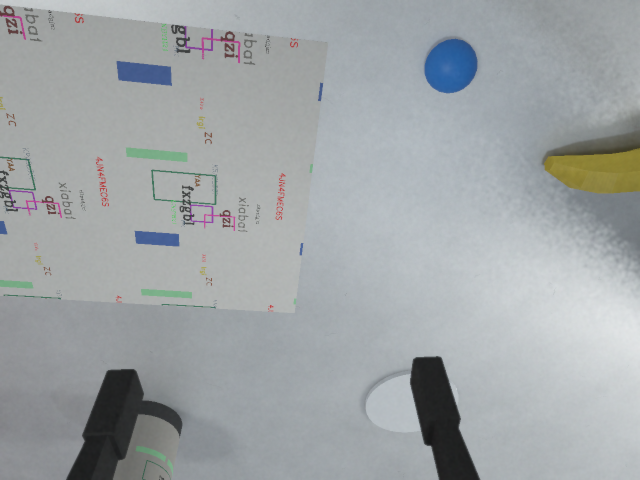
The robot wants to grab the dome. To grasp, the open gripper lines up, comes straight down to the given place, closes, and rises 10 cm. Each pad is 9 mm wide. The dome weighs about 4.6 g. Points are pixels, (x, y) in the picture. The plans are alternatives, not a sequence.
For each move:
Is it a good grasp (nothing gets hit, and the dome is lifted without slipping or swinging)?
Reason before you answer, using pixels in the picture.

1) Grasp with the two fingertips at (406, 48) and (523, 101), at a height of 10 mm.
Way in: clear.
The fingers overlap it by 5 mm from their tips.
They meet a corner or a slope.
That's too steep for friction to hold.
Answer: No.

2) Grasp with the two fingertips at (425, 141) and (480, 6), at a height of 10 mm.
Way in: clear.
The fingers overlap it by 6 mm from their tips.
They meet a corner or a slope.
That's too steep for friction to hold.
Answer: No.

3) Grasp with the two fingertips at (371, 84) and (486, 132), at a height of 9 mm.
Way in: clear.
Between the pads: nothing. They close 8 mm to the side of it.
Answer: No.
